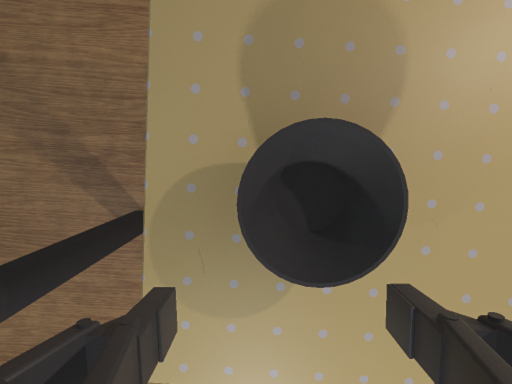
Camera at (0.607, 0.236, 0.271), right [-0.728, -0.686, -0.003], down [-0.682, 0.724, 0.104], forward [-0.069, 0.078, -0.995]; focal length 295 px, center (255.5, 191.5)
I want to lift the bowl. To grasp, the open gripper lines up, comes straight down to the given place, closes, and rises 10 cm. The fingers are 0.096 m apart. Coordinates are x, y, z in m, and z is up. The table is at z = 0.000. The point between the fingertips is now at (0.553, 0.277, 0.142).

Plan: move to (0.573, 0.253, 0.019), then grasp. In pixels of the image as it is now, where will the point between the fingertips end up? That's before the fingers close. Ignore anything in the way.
(271, 202)

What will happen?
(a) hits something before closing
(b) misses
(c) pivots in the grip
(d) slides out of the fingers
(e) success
c

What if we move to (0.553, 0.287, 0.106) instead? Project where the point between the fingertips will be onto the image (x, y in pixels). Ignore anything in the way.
(264, 288)

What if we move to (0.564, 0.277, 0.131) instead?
(264, 282)
